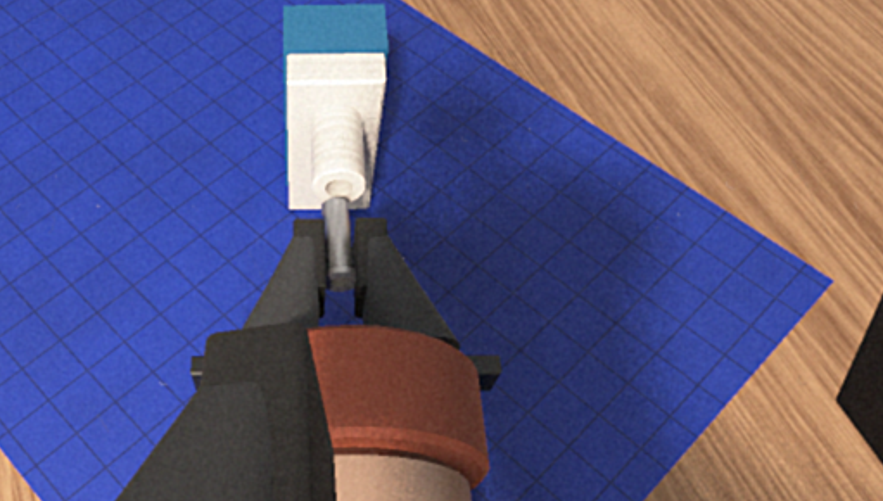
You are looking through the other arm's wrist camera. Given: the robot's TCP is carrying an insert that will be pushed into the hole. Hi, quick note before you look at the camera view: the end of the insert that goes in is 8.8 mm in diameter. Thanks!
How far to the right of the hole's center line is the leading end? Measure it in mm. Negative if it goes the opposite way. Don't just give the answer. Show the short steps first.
Leading end at (334, 205), hole at (338, 188)
Gap along the axis ≈ 5.6 mm
Pushed straight in, it lands at (334, 192)
Its miss has a component of 4.9 px left
Scale that way ≈ 3.04 px/mm
Offset = 4.9 / 3.04 = 1.6 mm
So: -1.6
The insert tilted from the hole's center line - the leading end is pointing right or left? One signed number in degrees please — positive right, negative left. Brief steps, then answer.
Leading end at (334, 205)
20 mm back along its center line: (338, 256)
If it were straight, that would be at (336, 256)
The difference has a component of 2.5 px right
At about 3.18 px/mm, that's 2.5 / 3.18 = 0.8 mm
Its tail end leans asin(0.8 / 20) = 2° that way, so its leading end points left
So: -2
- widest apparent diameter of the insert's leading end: 27 px
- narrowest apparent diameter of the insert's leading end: 16 px
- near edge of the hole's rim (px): (338, 179)
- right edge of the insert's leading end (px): (348, 204)
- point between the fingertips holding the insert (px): (338, 236)
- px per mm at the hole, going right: 3.0
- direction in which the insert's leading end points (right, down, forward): [-0.03, -0.88, 0.47]
